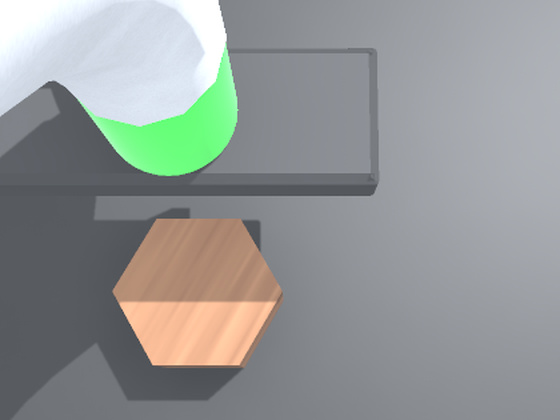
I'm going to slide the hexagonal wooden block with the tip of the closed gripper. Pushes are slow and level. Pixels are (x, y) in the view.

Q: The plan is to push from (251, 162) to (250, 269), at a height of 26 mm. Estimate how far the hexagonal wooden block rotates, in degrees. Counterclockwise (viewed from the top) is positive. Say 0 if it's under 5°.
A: -18

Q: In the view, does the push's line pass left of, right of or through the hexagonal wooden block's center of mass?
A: Right of it

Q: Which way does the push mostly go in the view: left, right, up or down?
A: down
